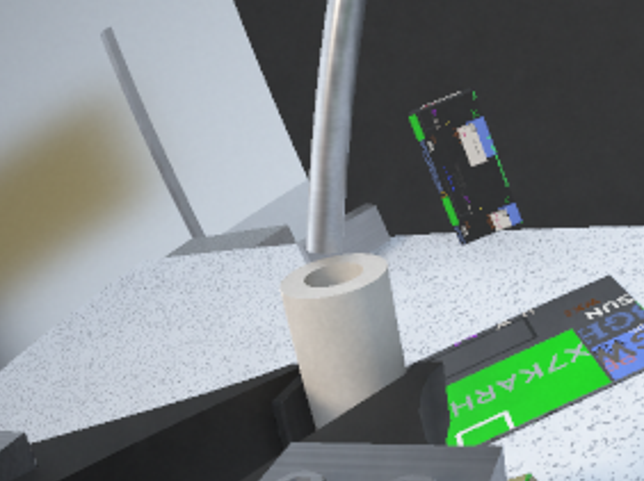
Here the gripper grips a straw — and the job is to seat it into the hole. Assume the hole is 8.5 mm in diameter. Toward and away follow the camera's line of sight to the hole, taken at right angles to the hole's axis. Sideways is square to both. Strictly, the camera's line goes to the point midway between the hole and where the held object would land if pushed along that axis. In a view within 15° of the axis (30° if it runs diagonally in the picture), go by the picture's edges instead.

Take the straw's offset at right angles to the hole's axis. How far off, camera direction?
7 mm too far from the camera.

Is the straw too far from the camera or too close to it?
Too far from the camera, by 7 mm.

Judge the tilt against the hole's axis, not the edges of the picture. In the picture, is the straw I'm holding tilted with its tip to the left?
Yes

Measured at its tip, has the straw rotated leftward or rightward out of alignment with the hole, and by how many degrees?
Leftward, 13°

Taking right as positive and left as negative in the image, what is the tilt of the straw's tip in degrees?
-13°

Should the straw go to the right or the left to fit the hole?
It should go to the right.

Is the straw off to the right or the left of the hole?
It's off to the left.

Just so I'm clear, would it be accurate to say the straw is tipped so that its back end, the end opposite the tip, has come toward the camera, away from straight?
No

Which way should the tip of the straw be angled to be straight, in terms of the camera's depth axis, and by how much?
Away from the camera, 4°
